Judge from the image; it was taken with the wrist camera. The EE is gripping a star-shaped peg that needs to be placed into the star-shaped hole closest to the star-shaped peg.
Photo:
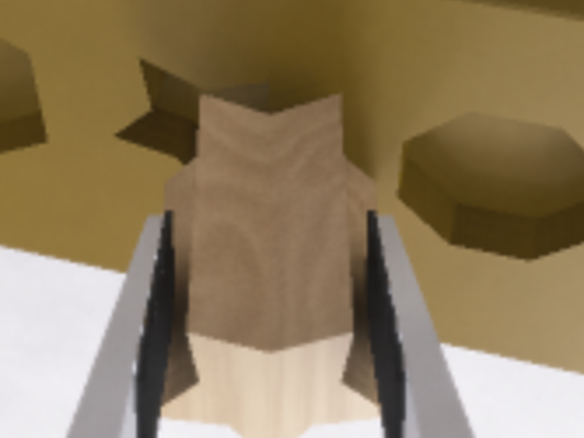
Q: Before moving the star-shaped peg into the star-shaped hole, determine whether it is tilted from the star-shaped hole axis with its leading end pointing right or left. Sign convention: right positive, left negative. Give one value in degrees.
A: -14
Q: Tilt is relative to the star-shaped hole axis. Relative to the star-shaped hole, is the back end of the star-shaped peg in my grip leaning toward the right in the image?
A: Yes
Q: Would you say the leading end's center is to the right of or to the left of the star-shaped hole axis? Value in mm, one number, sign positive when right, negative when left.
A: 10.1
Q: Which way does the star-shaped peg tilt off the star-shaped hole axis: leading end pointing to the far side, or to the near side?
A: Far side
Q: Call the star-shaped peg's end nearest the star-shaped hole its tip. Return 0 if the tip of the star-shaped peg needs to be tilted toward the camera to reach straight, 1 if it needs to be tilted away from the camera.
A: 0
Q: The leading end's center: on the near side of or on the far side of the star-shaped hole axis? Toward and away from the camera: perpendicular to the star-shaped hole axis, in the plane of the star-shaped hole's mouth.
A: Near side
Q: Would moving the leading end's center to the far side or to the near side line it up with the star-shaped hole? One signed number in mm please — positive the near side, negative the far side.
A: -4.5
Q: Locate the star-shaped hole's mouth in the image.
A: [207, 132]
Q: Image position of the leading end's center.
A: [270, 158]
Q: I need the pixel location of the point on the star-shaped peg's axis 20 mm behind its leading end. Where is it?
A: [270, 267]
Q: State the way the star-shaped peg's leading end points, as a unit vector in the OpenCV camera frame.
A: [0.00, -0.71, 0.71]
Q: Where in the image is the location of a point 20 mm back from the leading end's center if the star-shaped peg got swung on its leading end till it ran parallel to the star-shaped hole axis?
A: [232, 266]
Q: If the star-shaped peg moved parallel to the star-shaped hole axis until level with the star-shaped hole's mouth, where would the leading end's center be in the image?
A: [277, 138]
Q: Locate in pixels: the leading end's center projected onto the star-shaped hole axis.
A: [199, 152]
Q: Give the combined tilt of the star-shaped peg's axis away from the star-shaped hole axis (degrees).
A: 15
